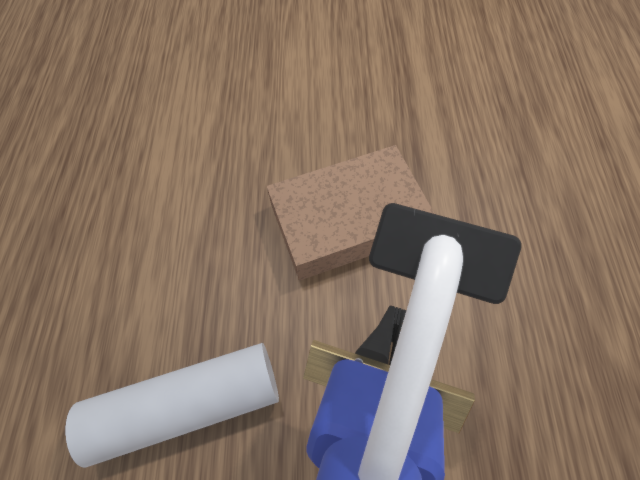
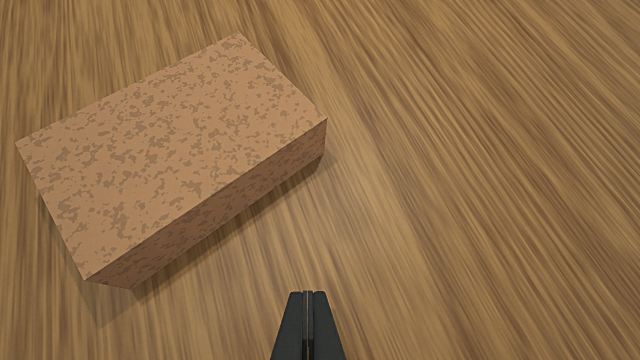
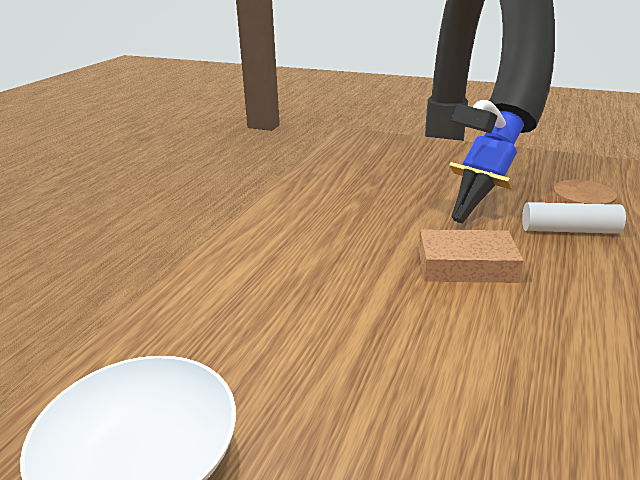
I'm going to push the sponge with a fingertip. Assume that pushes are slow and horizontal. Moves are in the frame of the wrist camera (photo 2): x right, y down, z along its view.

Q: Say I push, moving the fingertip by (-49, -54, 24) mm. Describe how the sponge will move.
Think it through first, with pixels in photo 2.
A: The push goes from (307, 305) to (203, 167).
In photo 2, it goes mostly up.
The center of mass is at (190, 148).
The push's line passes through the center of mass.
Pushing up, through the center of mass, slides it with almost no turn.
Answer: It slides along with almost no turn.

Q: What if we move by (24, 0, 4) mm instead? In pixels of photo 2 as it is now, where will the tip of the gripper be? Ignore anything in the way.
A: (368, 300)
